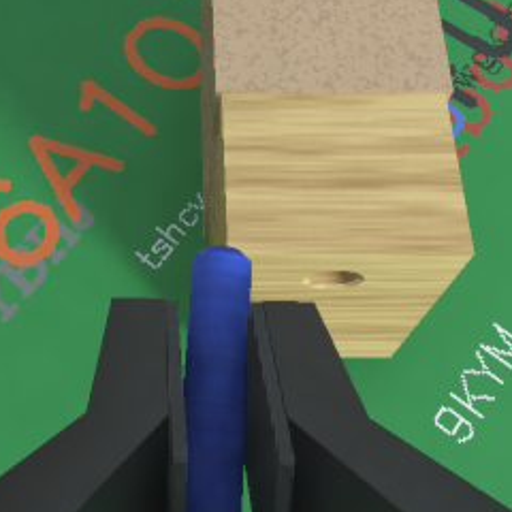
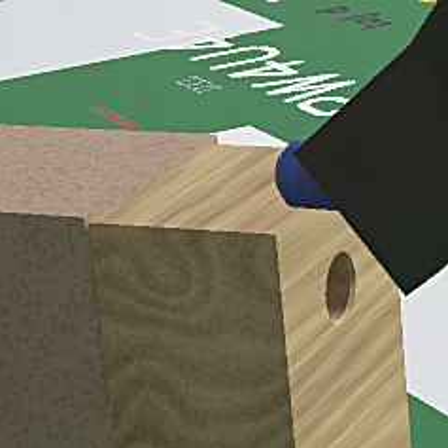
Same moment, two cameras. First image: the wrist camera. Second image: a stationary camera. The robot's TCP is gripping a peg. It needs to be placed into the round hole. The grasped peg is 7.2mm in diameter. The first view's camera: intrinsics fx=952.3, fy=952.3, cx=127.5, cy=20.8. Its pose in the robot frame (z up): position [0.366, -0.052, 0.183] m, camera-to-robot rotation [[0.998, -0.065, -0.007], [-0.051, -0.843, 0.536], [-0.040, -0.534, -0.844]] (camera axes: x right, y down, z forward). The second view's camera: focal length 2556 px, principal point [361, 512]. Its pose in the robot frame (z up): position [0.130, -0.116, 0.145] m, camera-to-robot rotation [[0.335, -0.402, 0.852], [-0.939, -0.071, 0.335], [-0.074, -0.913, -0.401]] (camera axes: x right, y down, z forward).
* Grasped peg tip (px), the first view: [223, 252]
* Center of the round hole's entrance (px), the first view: [333, 280]
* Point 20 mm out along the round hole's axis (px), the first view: [348, 433]
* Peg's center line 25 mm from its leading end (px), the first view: [210, 473]
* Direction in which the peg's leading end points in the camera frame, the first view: [0.11, -0.84, 0.53]
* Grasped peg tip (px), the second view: [285, 172]
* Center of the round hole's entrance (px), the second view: [340, 288]
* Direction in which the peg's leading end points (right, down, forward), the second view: [-0.87, -0.13, 0.47]
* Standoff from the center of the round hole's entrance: 2 mm
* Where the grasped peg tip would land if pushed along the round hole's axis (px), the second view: [265, 171]
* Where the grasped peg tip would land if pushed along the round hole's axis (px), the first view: [222, 233]

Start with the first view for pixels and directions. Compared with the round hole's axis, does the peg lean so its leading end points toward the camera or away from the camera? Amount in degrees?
Away, 1°

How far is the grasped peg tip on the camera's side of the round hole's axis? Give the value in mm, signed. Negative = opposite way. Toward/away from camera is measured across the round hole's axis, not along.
21

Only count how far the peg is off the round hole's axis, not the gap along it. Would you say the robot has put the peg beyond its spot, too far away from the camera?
No

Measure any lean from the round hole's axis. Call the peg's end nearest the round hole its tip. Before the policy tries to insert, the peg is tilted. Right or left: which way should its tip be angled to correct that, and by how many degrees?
Left, 5 degrees

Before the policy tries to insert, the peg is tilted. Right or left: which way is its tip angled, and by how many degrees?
Right, 5 degrees

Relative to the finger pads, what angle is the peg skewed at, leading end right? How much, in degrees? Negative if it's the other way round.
5
